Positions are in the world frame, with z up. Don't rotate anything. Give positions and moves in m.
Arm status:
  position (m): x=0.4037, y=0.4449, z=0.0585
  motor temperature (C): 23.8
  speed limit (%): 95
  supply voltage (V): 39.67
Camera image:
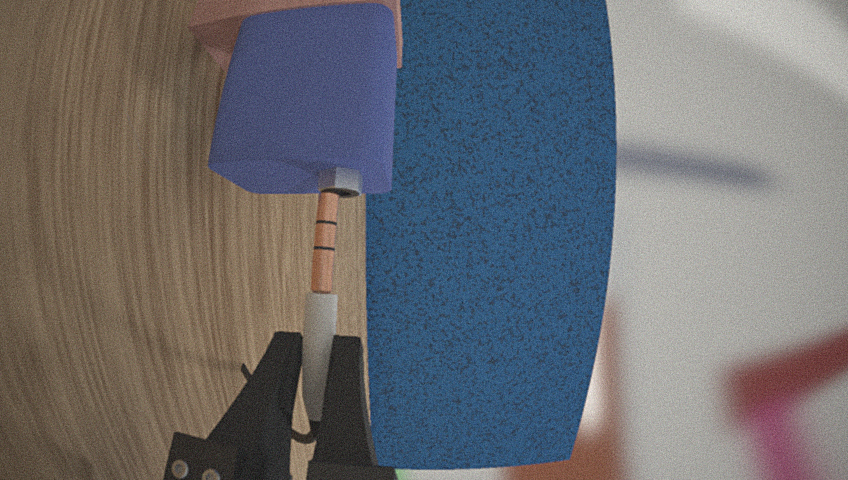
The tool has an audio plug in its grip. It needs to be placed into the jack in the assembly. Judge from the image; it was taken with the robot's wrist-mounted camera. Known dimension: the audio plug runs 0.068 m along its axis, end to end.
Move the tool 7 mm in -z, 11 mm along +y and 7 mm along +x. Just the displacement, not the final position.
x=0.0070, y=0.0110, z=-0.0070
